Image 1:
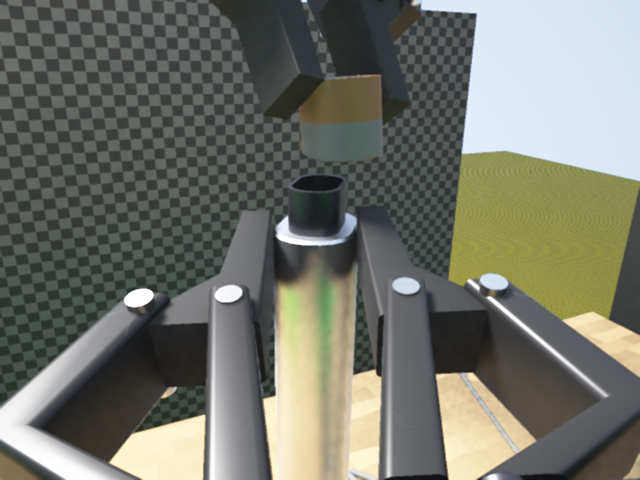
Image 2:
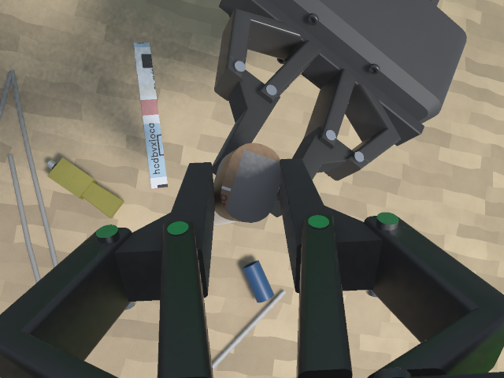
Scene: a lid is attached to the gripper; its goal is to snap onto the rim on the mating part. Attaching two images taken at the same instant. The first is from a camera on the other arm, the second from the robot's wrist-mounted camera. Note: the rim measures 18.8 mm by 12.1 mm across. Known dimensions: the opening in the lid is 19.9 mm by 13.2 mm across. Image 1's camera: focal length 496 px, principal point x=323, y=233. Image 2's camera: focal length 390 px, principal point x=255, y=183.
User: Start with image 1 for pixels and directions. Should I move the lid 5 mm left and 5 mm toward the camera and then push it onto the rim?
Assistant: No. Tilt the lid's rear end 5 degrees right, pivoting on its leading end. Roll it 31 degrees clockwise, as seen from its rear end. Then make that move, and slide it straight on.

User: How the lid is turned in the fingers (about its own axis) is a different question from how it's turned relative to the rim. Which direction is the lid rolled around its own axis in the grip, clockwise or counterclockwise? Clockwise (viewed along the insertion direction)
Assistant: Clockwise
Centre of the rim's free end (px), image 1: x=318, y=182
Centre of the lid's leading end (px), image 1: x=341, y=153
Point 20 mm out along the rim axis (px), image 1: x=319, y=93
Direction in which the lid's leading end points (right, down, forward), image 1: [0.07, 0.95, 0.32]
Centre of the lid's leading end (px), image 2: x=238, y=186
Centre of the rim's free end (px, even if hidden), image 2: x=256, y=184
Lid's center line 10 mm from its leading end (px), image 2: x=245, y=184
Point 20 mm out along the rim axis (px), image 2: x=271, y=176
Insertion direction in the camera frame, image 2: [-0.22, 0.12, 0.97]
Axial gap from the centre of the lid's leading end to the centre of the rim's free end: 6 mm
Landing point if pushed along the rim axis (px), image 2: x=235, y=188
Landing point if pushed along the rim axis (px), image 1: x=341, y=177

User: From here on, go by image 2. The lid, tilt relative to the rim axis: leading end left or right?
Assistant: Left

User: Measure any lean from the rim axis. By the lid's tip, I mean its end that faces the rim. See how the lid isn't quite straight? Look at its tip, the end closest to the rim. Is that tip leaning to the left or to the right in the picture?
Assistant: Left
